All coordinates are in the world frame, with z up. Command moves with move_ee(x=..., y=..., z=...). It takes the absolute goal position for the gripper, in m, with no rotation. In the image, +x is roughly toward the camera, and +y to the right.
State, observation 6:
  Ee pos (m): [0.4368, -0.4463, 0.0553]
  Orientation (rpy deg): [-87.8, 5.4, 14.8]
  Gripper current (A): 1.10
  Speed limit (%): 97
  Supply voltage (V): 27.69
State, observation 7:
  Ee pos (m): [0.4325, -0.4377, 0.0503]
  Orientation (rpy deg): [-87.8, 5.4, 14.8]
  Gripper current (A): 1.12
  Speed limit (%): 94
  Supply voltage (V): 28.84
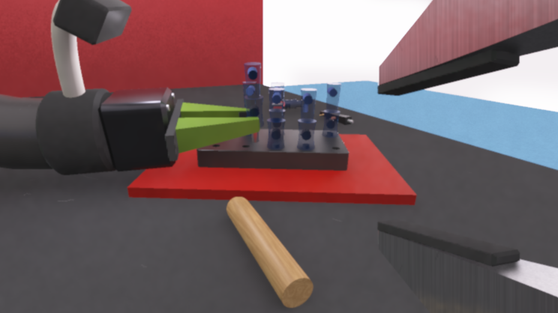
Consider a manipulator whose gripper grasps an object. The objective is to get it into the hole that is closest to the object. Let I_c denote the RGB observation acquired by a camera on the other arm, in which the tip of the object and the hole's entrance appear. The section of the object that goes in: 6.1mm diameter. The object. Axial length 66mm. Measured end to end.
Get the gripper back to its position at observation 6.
move_ee(x=0.4368, y=-0.4463, z=0.0553)
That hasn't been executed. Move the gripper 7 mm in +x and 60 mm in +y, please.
move_ee(x=0.4395, y=-0.3777, z=0.0503)
